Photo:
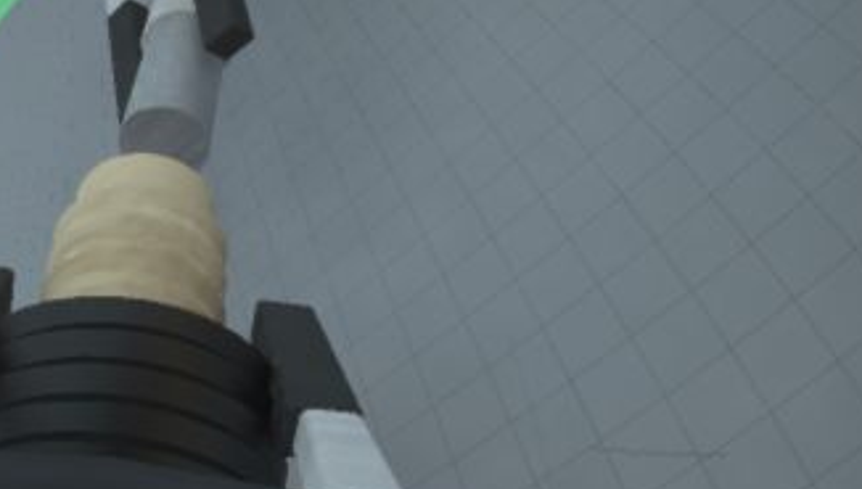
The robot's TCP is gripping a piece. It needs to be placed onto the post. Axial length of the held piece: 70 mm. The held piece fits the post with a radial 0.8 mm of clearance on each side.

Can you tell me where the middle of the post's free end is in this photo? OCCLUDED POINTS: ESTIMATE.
(163,145)
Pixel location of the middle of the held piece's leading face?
(145,207)
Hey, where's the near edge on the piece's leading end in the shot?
(157,154)
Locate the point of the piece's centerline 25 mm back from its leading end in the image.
(132,307)
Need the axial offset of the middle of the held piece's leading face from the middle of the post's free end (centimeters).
2.34
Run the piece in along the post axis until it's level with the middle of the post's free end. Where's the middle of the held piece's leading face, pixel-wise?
(162,135)
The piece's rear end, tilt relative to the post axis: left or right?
right
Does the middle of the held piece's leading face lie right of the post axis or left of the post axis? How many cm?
0.07 cm left
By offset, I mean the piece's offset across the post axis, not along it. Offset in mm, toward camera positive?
2.5 mm
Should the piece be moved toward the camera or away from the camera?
away from the camera
